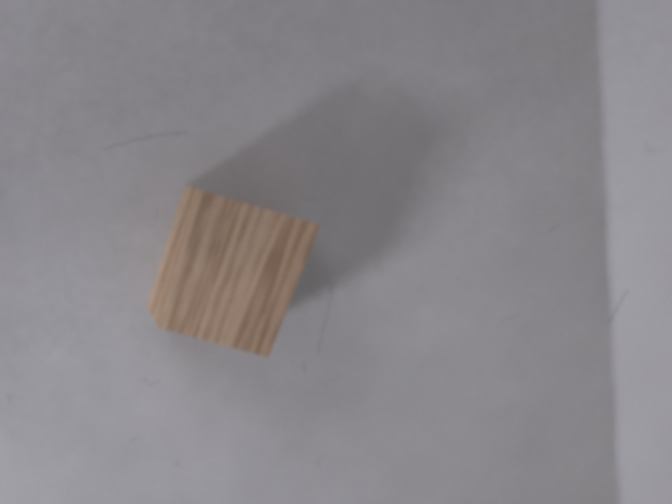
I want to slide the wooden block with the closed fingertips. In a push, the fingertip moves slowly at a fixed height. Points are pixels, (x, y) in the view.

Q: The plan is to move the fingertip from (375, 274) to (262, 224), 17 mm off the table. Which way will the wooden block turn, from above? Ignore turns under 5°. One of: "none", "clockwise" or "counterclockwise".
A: counterclockwise
